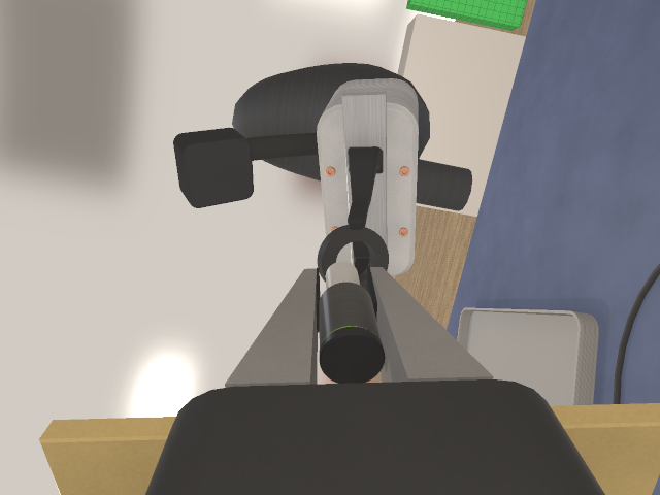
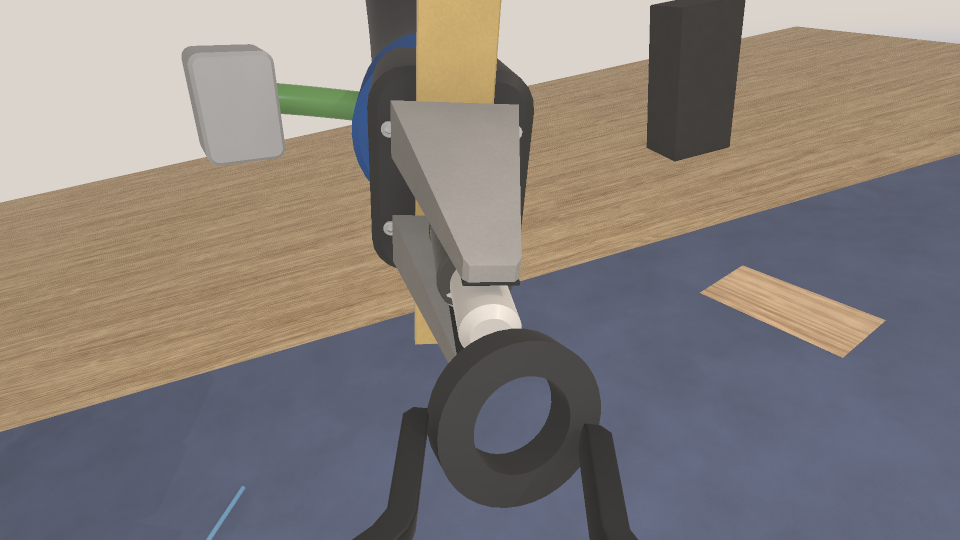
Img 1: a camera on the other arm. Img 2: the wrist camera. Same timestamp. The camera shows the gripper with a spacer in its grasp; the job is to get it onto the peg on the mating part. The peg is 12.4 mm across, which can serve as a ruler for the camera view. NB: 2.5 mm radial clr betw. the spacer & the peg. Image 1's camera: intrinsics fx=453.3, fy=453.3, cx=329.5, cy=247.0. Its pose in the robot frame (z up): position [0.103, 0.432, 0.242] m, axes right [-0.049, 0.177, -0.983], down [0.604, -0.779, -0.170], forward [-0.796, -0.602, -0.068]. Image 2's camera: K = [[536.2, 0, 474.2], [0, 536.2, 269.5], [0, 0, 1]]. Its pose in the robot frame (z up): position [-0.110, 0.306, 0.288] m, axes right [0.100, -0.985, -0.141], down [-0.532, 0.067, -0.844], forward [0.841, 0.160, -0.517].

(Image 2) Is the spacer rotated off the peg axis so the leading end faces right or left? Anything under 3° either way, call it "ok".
left
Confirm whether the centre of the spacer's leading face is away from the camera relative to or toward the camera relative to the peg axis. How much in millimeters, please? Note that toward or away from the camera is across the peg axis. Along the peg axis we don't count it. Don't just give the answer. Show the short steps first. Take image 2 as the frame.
Image 2: leading end at (507, 408), peg at (491, 337)
Image 1: leading end at (356, 262), peg at (341, 273)
Let g be the gap along the axis, d the offset away from image 2's camera, and s the offset to the right in image 2
s ≈ -0.6 mm
In image 2 it looks 12.7 mm out along the axis: 0.59 g + 0.81 d = 12.7
In image 1 it looks 3.9 mm out along the axis: 0.47 g - 0.33 d - 0.82 s = 3.9
Solving: g = 12.1 mm, d = 6.9 mm
Final answer: away, 6.9 mm
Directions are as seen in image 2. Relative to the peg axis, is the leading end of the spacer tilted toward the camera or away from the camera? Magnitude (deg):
away, 12°
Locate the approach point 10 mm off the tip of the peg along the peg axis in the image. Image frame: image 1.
(340, 262)
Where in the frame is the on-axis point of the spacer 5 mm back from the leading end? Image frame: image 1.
(352, 259)
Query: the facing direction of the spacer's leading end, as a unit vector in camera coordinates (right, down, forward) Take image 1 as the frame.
[0.30, 0.19, -0.94]
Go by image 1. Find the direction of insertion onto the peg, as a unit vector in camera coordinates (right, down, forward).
[0.03, 0.41, -0.91]
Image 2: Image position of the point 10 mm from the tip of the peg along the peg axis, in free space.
(500, 370)
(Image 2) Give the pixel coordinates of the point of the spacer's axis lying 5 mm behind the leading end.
(518, 421)
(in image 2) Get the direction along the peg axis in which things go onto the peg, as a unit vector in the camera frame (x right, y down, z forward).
[-0.13, -0.47, 0.88]
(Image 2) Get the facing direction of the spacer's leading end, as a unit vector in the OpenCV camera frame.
[-0.34, -0.20, 0.92]
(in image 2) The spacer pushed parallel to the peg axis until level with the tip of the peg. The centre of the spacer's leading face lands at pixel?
(496, 365)
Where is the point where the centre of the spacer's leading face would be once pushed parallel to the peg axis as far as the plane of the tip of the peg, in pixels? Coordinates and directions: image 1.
(359, 276)
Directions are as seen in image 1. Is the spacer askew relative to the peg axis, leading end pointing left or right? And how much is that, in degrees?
right, 17°
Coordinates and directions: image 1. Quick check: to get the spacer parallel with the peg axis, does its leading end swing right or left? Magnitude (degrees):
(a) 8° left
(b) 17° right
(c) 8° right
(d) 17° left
d
